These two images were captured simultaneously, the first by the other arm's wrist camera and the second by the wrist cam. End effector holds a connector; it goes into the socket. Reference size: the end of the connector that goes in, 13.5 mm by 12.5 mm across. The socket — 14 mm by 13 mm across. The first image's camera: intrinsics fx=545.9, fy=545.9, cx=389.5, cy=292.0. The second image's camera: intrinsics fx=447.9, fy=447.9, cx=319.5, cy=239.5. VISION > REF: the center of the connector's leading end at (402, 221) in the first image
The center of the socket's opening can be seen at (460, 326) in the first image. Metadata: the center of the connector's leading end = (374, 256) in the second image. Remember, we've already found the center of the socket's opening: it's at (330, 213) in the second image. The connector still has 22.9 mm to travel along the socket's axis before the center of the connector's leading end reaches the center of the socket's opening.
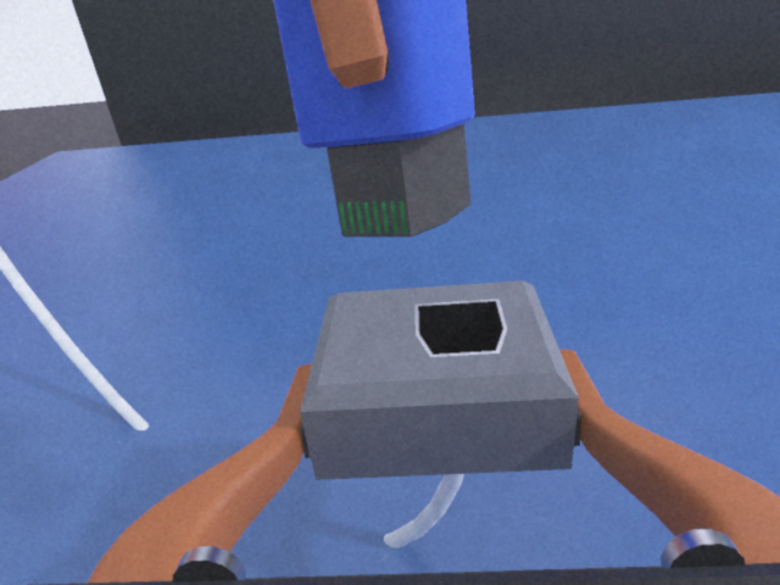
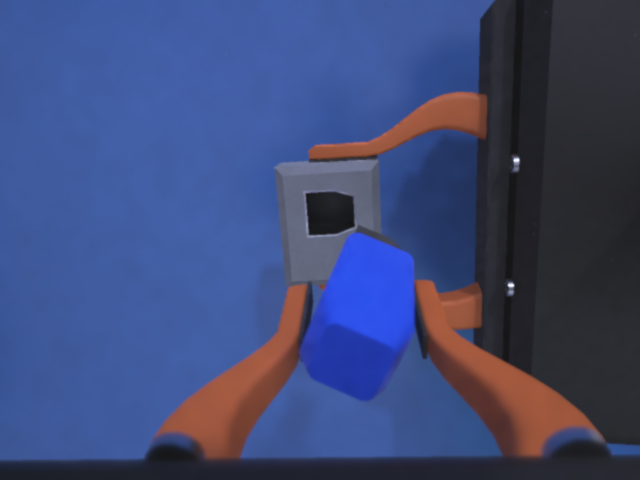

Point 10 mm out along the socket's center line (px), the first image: (458, 270)
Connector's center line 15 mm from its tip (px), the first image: (384, 88)
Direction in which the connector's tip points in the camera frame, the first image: [0.14, 0.93, 0.35]
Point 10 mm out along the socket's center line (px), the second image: (329, 220)
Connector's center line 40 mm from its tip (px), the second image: (355, 340)
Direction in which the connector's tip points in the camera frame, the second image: [0.19, -0.31, 0.93]
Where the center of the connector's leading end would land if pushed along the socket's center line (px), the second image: (368, 234)
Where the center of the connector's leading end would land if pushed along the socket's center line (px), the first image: (416, 372)
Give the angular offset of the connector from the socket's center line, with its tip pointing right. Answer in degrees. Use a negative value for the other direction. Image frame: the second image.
8
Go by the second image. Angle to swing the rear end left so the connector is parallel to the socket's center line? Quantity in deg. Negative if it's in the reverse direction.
-8
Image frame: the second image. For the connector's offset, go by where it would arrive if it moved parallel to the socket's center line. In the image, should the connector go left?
Yes
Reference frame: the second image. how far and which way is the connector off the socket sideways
11 mm right
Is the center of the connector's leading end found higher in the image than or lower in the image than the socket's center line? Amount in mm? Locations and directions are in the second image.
Lower, 6 mm
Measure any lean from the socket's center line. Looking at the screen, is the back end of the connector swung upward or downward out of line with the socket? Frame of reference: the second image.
downward
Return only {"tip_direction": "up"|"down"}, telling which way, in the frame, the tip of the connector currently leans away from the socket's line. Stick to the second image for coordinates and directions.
{"tip_direction": "up"}
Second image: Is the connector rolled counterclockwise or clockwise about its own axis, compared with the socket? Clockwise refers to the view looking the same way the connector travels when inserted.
Clockwise
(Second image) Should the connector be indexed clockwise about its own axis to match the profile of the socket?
No
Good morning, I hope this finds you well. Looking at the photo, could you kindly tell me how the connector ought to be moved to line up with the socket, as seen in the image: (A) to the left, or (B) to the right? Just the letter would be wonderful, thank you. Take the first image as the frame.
B
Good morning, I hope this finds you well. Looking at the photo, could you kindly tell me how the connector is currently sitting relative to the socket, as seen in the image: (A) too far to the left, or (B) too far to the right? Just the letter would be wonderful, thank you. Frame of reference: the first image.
A
